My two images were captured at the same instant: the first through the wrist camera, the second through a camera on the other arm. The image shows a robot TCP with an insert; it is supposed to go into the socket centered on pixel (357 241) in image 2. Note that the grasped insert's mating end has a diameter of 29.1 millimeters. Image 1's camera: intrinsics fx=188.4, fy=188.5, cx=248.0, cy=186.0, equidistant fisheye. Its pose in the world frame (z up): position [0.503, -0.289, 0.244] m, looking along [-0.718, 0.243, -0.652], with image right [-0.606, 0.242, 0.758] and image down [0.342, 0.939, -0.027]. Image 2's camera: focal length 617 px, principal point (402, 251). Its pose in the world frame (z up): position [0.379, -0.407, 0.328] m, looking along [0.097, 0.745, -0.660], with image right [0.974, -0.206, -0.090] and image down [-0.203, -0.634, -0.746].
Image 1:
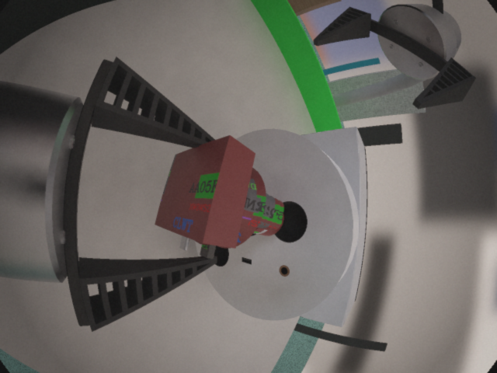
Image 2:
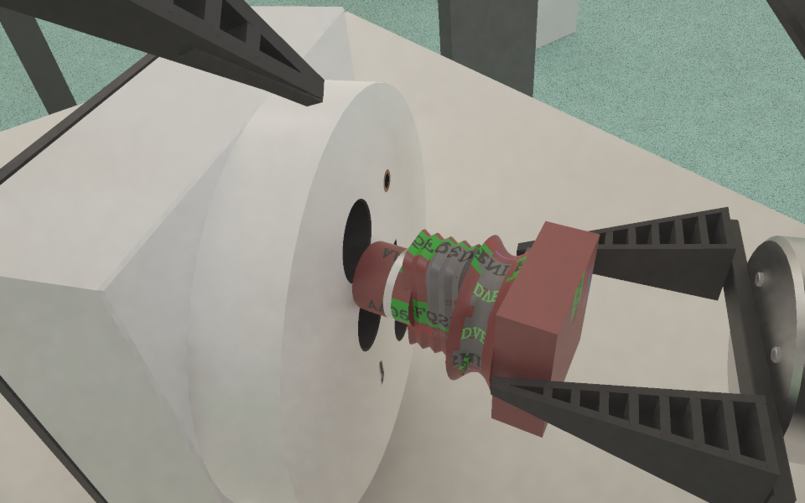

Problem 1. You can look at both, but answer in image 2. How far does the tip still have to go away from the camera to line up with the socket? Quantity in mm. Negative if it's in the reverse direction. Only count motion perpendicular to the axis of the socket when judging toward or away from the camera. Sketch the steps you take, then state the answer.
Image 2: tip at (369, 274), socket at (357, 241)
Image 1: tip at (269, 219), socket at (288, 222)
Let g be the gap along the axis, d the offset away from image 2's camera, and s the offset downward in image 2
s ≈ 12.6 mm
In image 2 it looks 6.3 mm out along the axis: 0.95 g + 0.32 d - 0.01 s = 6.3
In image 1 it looks -3.5 mm across the axis (down is positive): 0.61 d - 0.79 s = -3.5
Solving: g = 3.2 mm, d = 10.6 mm
Final answer: -10.6
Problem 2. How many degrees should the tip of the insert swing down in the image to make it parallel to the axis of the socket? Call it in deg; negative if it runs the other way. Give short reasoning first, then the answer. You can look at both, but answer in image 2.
Tip at (369, 274)
50 mm back along its center line: (482, 309)
If it were straight, that would be at (490, 288)
The difference has a component of 21.1 px down in the image
At about 2.58 px/mm, that's 21.1 / 2.58 = 8.2 mm
Its rear end leans asin(8.2 / 50) = 9° that way, so its tip points up in the image
Final answer: 9
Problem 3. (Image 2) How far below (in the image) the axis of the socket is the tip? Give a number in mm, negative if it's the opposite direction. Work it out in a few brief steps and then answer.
Tip at (369, 274), socket at (357, 241)
Gap along the axis ≈ 3.1 mm
Pushed straight in, it lands at (362, 273)
Its miss has a component of 31.0 px down in the image
Scale that way ≈ 2.46 px/mm
Offset = 31.0 / 2.46 = 12.6 mm
Final answer: 12.6
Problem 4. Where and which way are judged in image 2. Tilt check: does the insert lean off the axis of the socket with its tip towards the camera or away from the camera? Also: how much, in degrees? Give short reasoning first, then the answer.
If it were straight, the insert would be seen about 73° from end-on
It's seen about 65° from end-on
Its rear end leans 73 - 65 = 8° towards the camera, so its tip points away from the camera
Final answer: away, 8°
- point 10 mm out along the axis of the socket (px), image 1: (282, 222)
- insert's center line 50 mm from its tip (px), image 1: (227, 203)
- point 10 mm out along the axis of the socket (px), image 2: (381, 244)
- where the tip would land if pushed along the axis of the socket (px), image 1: (271, 219)
